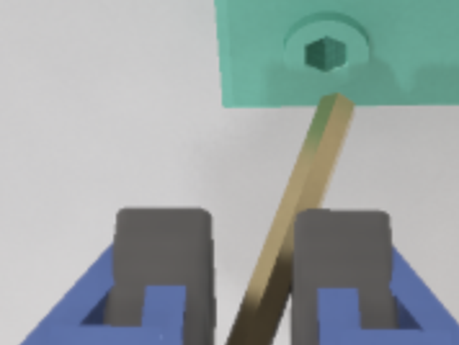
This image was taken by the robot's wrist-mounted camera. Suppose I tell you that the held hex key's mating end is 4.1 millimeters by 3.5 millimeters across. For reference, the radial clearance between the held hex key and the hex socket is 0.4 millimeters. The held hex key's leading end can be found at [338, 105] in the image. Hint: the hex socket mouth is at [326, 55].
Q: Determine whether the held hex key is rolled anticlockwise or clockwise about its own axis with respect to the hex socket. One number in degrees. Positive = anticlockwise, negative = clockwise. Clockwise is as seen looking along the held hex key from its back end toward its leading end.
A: -2.0
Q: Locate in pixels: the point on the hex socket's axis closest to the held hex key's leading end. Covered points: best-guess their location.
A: [328, 101]
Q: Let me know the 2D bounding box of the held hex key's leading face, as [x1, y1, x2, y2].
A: [321, 91, 355, 119]
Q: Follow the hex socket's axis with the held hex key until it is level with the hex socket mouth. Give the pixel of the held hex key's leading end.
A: [336, 59]
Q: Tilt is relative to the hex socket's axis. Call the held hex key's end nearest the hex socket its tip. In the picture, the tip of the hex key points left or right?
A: right
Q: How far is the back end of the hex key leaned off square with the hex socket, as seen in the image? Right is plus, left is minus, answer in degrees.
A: -16.3°
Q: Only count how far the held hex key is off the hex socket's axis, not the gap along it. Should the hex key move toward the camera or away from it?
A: toward
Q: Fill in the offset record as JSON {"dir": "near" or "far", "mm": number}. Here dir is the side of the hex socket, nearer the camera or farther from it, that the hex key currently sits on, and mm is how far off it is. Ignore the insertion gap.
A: {"dir": "far", "mm": 1}
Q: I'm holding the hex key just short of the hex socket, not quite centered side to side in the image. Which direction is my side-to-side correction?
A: Leftward.
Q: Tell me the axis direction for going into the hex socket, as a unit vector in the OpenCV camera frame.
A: [0.01, -0.80, 0.60]
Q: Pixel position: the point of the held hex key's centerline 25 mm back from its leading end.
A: [267, 294]
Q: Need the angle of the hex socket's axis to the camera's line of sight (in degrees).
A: 40.0°
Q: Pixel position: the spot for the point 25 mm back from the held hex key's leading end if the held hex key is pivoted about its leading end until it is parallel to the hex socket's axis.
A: [346, 300]
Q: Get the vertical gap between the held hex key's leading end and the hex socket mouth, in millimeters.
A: 7 mm
